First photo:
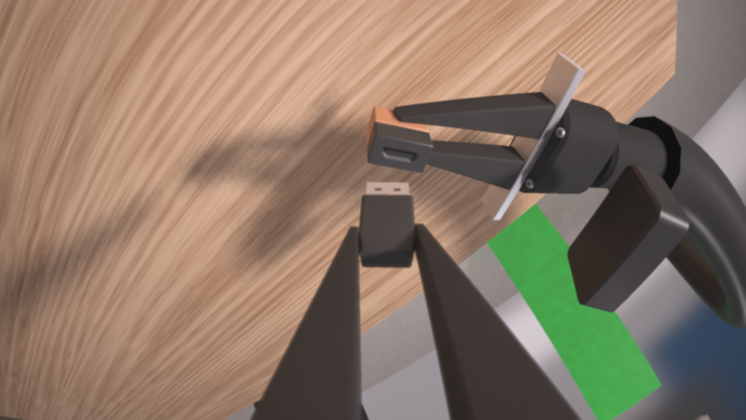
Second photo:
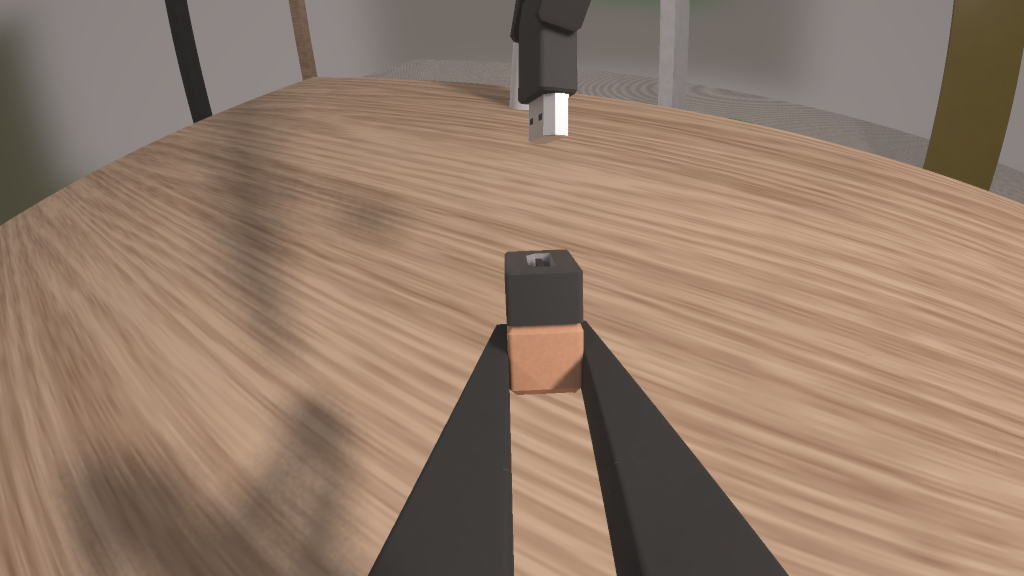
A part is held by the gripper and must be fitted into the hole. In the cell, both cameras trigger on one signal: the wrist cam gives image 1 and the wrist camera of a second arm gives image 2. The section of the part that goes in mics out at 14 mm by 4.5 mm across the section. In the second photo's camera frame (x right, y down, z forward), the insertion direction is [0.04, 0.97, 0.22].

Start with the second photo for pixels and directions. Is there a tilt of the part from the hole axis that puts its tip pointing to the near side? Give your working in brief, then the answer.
Tip at x=545, y=140
20 mm back along its center line: x=546, y=49
If it were straight, that would be at x=541, y=47
The difference has a component of 1.7 px to the far side
At about 1.02 px/mm, that's 1.7 / 1.02 = 1.7 mm
Its back end leans asin(1.7 / 20) = 5° that way, so its tip points to the near side
=> Yes

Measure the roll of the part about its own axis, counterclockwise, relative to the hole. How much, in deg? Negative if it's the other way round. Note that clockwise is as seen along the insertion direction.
+15

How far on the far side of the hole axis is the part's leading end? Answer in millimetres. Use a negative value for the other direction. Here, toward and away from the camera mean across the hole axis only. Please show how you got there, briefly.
The second photo: tip at x=545, y=140, hole at x=539, y=259
The first photo: tip at x=387, y=187, hole at x=400, y=155
Let g be the gap along the axis, d the offset away from the second photo's camera, and s the offset to the right in the second photo
s ≈ 2.0 mm
In the second photo it looks 25.1 mm out along the axis: 0.98 g + 0.18 d = 25.1
In the first photo it looks -5.7 mm across the axis (right is positive): -0.89 d + 0.45 s = -5.7
Solving: g = 24.3 mm, d = 7.4 mm
=> +7.4

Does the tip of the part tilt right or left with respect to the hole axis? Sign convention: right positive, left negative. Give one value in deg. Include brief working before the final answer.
Tip at x=545, y=140
20 mm back along its center line: x=546, y=49
If it were straight, that would be at x=541, y=47
The difference has a component of 4.8 px right
At about 4.72 px/mm, that's 4.8 / 4.72 = 1.0 mm
Its back end leans asin(1.0 / 20) = 3° that way, so its tip points left
=> -3
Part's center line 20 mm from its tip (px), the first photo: x=387, y=227
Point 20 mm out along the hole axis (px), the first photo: x=404, y=188
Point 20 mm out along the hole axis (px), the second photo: x=536, y=159
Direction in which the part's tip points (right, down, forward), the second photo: [-0.01, 0.99, 0.14]
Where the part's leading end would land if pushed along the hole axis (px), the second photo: x=549, y=253
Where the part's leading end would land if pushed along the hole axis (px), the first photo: x=384, y=146
